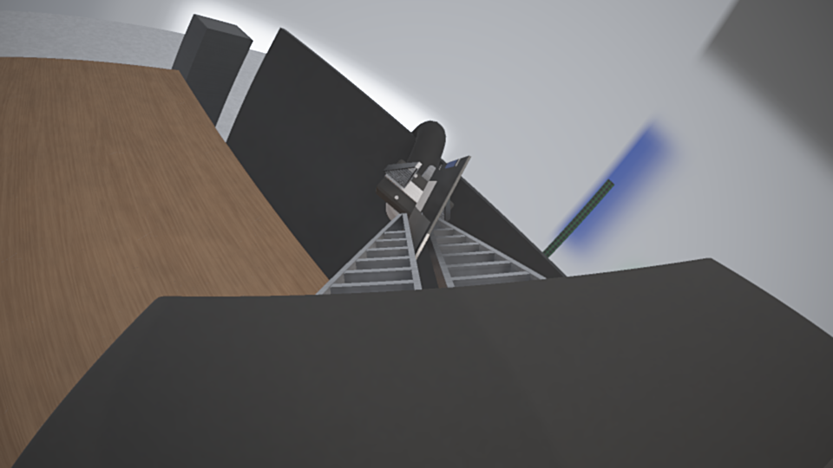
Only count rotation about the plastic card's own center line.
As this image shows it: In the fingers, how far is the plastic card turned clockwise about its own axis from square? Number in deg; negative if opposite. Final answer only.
30.7
